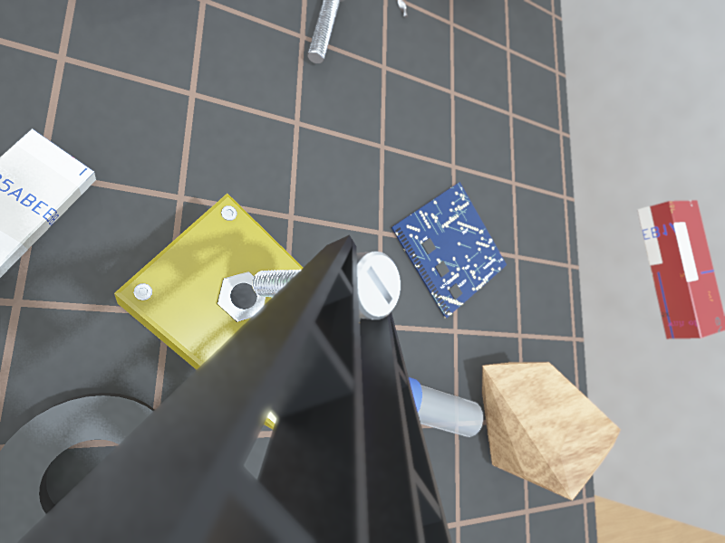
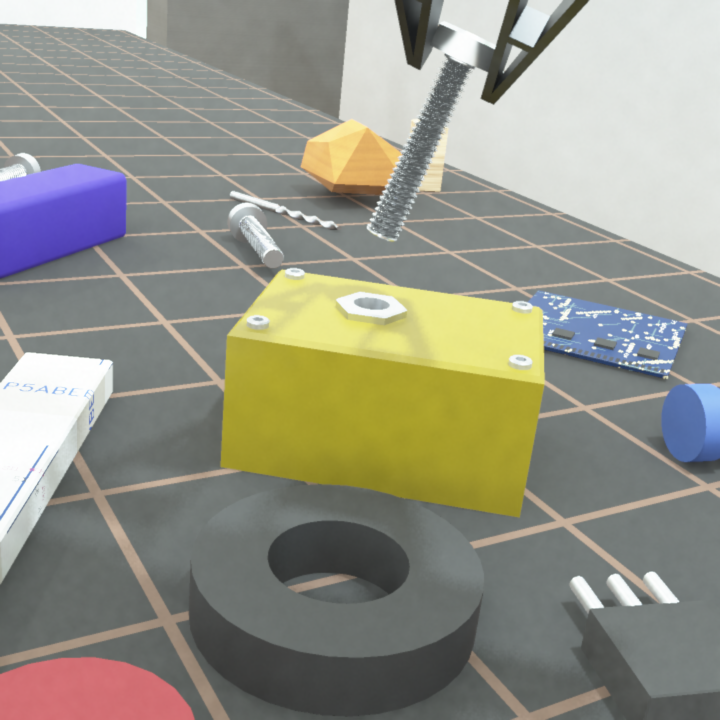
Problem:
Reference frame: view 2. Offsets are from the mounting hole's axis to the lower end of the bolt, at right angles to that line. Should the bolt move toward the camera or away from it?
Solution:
toward
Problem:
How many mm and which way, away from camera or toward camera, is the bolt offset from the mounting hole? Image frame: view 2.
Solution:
3 mm away from the camera.
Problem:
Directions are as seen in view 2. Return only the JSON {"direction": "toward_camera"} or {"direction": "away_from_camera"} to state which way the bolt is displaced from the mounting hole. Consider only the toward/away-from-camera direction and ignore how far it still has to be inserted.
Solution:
{"direction": "away_from_camera"}
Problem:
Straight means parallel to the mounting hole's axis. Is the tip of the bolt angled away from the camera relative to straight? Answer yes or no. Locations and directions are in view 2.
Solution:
no
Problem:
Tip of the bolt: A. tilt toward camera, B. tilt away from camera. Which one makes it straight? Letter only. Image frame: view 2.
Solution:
B
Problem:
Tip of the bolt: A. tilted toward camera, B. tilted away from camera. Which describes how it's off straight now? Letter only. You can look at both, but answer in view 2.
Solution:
A
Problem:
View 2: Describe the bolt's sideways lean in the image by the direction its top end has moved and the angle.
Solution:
Right, 18°
